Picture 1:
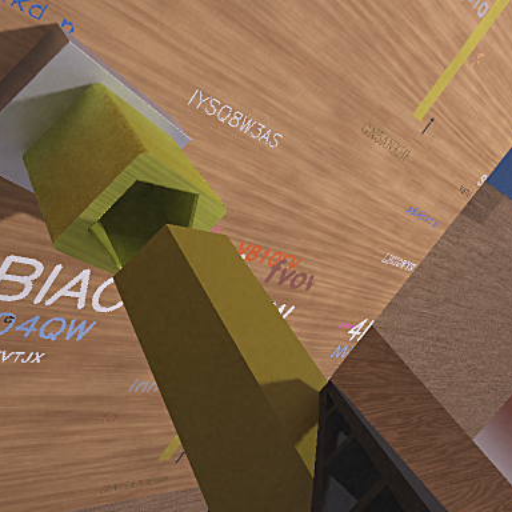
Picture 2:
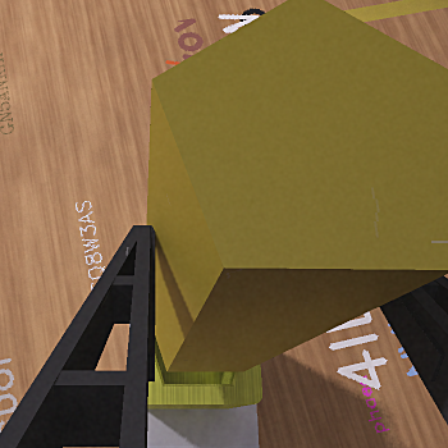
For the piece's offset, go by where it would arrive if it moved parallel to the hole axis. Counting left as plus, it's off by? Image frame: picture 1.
-0.8 mm
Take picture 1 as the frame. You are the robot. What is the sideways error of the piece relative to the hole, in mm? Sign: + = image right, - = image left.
+0.8 mm
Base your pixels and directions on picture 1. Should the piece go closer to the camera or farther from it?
Closer
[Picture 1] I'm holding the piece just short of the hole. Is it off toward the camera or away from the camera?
It's off away from the camera.
